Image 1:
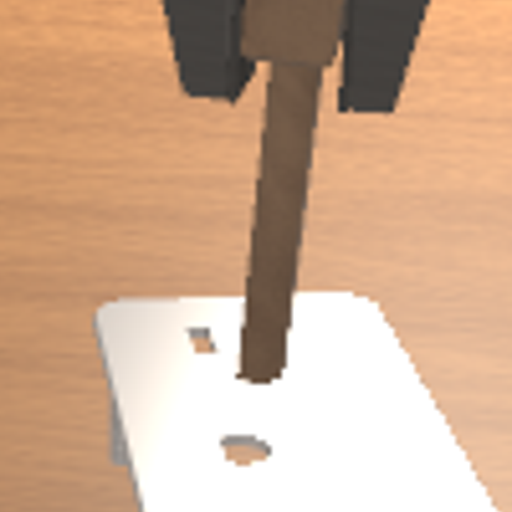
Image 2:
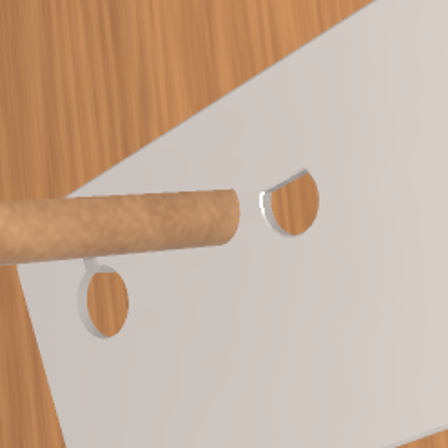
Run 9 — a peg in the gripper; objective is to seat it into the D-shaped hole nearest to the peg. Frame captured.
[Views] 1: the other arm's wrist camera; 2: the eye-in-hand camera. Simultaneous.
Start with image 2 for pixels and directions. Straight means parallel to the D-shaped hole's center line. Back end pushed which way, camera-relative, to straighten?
Toward the camera.
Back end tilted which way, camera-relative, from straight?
Away from the camera.
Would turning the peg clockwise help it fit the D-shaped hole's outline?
No.
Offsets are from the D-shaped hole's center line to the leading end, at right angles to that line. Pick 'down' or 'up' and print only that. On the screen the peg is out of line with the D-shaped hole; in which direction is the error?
down
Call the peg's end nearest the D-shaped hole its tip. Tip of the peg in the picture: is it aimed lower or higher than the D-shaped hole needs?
higher
